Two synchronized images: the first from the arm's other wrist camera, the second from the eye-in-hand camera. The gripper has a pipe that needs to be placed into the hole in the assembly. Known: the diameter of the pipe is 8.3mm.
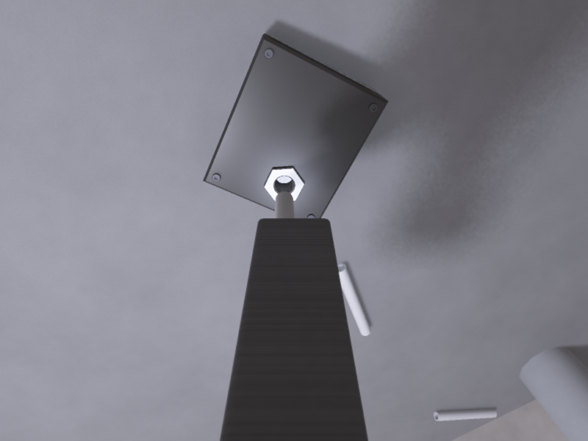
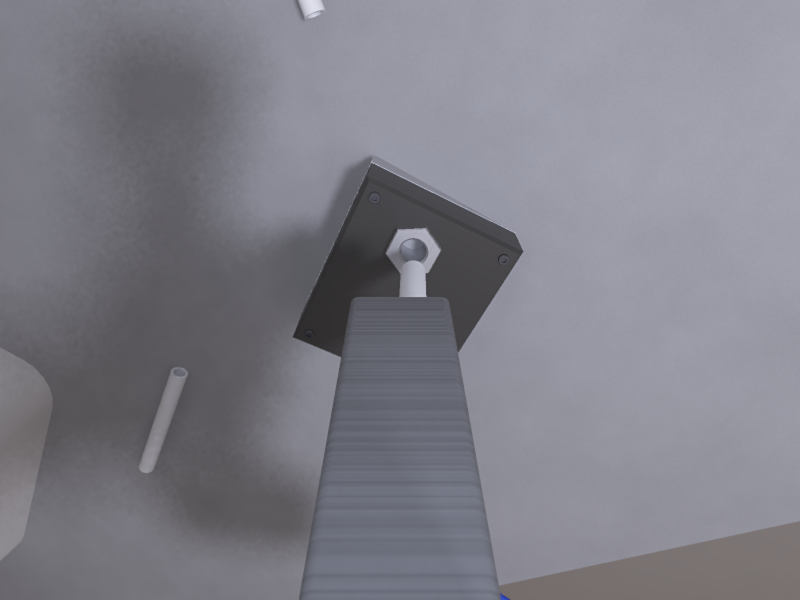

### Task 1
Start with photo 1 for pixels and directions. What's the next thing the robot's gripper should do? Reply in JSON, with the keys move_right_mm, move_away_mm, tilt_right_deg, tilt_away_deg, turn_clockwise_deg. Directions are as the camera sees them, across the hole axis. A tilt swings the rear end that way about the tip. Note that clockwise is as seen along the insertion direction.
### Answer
{"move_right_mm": 0.0, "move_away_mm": 0.1, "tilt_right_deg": 0, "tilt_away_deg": 0, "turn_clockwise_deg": 0}
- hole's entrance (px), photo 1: (284, 185)
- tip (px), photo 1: (284, 199)
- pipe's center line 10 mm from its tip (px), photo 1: (284, 209)
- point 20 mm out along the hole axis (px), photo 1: (284, 202)
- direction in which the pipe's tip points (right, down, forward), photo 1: [-0.03, -0.46, 0.89]
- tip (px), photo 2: (413, 271)
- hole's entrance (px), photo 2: (413, 252)
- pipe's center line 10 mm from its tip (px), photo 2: (412, 284)
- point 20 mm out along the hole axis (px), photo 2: (412, 275)
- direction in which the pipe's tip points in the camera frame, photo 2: [0.03, -0.46, 0.89]
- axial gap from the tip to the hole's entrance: 17 mm
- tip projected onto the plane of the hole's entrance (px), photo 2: (413, 252)
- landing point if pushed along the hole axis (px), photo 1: (284, 185)
